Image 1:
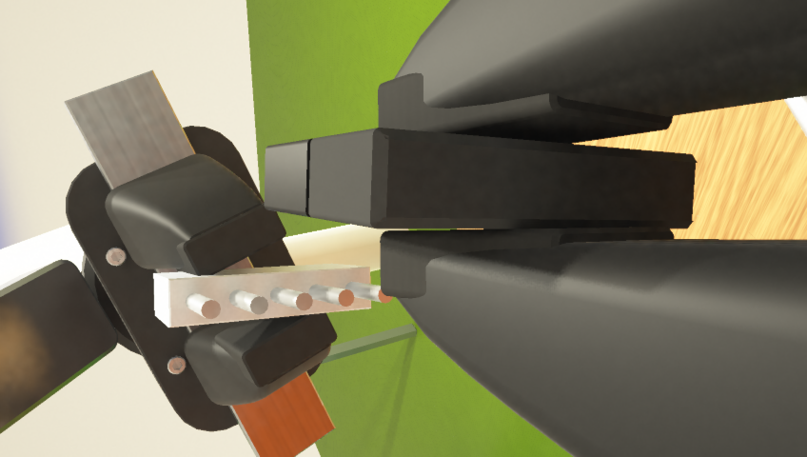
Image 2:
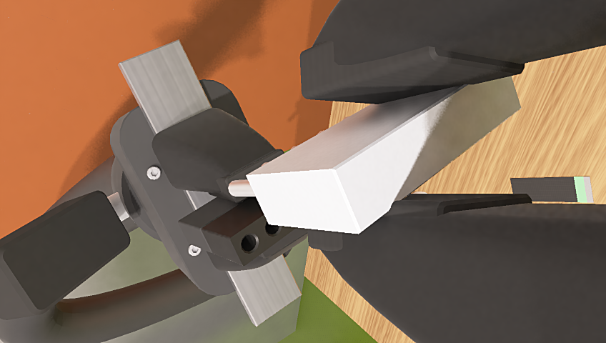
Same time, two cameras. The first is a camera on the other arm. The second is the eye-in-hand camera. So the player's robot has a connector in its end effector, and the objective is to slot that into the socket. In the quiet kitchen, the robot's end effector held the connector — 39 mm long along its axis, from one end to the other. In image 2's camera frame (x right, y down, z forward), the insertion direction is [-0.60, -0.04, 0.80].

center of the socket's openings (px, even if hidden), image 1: [400, 183]
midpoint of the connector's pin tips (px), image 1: [304, 301]
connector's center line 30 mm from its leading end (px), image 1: [259, 290]
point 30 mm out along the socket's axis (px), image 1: [328, 181]
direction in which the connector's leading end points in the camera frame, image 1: [0.47, -0.02, -0.88]
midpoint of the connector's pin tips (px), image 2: [296, 153]
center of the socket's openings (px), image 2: [295, 210]
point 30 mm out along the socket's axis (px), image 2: [374, 225]
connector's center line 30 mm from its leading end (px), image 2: [398, 139]
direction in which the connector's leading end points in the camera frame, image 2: [-0.56, 0.04, 0.83]
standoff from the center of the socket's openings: 22 mm
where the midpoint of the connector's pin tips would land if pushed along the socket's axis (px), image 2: [244, 152]
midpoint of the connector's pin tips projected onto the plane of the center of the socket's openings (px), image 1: [353, 328]
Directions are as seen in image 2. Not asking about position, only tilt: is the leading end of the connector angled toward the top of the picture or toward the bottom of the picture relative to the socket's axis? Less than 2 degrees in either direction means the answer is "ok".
down
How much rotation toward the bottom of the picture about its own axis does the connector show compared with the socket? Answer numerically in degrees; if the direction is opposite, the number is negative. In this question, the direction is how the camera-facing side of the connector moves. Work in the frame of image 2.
-1.6
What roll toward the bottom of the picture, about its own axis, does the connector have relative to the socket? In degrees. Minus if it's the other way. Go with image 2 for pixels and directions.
-1.6
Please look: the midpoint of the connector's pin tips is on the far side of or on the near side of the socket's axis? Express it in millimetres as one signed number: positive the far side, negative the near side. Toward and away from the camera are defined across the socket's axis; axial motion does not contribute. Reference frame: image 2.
-18
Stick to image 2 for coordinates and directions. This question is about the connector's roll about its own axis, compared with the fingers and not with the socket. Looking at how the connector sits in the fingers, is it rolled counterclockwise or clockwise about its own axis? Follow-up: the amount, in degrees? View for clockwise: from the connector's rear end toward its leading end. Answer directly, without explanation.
counterclockwise, 25.1 degrees
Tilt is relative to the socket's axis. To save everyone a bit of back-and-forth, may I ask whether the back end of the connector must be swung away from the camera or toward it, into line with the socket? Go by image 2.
Away
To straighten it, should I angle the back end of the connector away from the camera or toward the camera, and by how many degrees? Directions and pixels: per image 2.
Away from the camera, 3.2 degrees
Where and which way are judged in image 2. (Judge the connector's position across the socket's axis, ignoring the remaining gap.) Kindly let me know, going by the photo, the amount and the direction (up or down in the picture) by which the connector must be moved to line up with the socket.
Down, 14 mm
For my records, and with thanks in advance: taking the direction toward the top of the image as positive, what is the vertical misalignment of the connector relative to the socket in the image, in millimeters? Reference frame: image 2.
+14 mm
